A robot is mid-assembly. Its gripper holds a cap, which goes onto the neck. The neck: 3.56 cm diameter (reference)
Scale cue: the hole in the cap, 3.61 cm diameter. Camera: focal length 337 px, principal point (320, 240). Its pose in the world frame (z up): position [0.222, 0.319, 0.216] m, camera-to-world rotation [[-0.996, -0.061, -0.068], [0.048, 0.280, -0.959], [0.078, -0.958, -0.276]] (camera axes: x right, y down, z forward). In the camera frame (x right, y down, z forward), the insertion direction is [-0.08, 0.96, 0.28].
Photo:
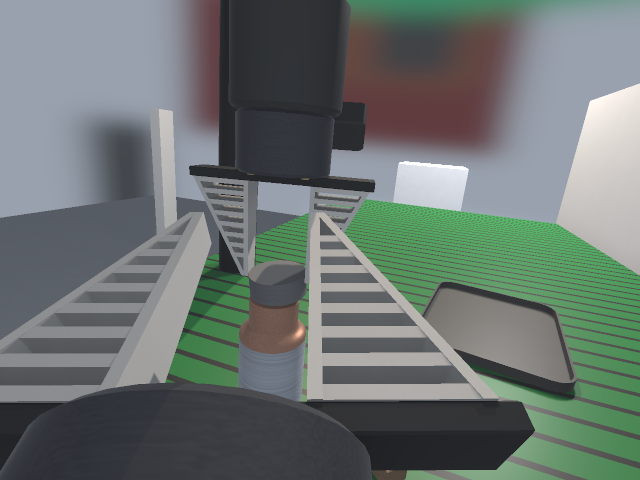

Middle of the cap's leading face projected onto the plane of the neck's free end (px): (278, 296)
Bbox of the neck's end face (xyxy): [250, 287, 298, 309]
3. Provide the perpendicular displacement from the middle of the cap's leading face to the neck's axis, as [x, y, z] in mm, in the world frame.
[2.5, 2.7, 0.0]
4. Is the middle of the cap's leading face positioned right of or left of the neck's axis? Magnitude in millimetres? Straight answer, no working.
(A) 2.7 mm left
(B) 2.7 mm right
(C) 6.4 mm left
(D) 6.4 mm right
B
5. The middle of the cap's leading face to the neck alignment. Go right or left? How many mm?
2.7 mm left
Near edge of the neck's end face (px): (273, 309)
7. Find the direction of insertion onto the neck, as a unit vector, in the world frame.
[0.00, 0.00, -1.00]
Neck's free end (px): (274, 297)
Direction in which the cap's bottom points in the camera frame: [0.01, 0.94, 0.35]
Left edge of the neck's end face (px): (250, 297)
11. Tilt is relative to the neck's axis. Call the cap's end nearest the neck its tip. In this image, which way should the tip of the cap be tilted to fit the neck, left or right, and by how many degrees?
Left, 5 degrees
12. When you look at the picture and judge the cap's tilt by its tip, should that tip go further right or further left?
The tip should go further left.
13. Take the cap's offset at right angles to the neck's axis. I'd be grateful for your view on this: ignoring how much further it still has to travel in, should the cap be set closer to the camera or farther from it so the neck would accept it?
closer
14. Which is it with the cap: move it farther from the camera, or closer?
Move it closer to the camera, 2.6 mm.
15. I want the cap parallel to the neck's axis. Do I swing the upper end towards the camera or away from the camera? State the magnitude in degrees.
4° away
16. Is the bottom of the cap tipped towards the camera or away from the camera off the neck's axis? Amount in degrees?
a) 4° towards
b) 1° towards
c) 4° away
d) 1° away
c
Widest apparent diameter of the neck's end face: 48 px
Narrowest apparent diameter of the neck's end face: 21 px
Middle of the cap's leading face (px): (278, 291)
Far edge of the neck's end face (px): (275, 287)
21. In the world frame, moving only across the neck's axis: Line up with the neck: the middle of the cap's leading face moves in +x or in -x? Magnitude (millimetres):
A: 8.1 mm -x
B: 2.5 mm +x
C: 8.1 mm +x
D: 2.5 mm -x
B
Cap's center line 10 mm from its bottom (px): (277, 279)
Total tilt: 6°
